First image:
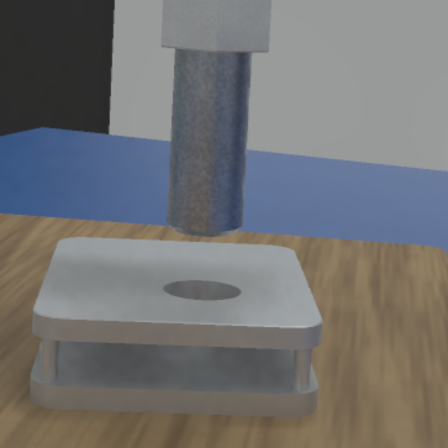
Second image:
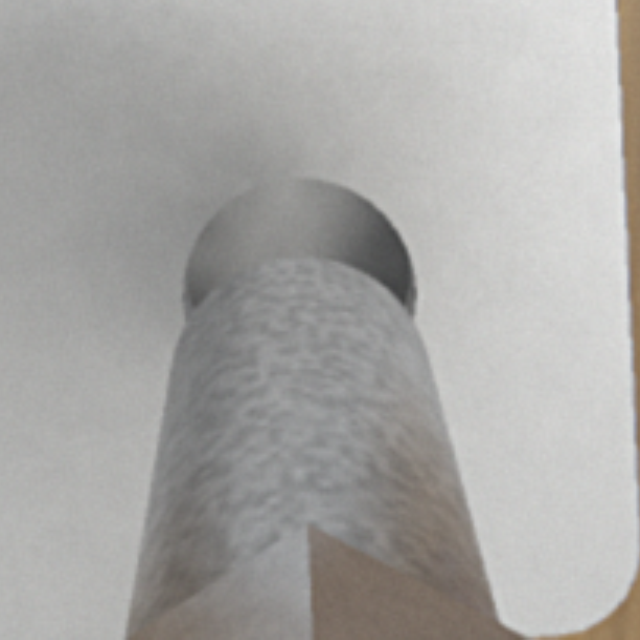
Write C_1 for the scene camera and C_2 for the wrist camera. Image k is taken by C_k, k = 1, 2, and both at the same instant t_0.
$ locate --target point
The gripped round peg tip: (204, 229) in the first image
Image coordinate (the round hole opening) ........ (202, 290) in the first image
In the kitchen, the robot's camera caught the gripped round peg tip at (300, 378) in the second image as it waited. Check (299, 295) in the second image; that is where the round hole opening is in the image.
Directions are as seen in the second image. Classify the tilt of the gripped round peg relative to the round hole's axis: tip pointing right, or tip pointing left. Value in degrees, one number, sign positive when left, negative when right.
0
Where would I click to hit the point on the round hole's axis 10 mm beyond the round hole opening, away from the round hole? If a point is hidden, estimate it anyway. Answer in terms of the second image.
(301, 335)
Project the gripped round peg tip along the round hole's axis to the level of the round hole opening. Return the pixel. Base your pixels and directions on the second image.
(296, 296)
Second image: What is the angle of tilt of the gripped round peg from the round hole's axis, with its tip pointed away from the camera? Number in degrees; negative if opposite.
0
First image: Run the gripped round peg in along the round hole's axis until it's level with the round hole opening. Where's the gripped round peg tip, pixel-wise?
(201, 290)
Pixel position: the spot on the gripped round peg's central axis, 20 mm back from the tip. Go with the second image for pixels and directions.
(305, 500)
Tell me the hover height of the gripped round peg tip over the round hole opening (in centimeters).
1.9
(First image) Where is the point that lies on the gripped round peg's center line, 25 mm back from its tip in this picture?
(208, 148)
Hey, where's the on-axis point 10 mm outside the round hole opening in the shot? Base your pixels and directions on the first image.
(203, 257)
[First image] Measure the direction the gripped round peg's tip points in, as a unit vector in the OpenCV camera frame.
[-0.06, 0.99, 0.13]
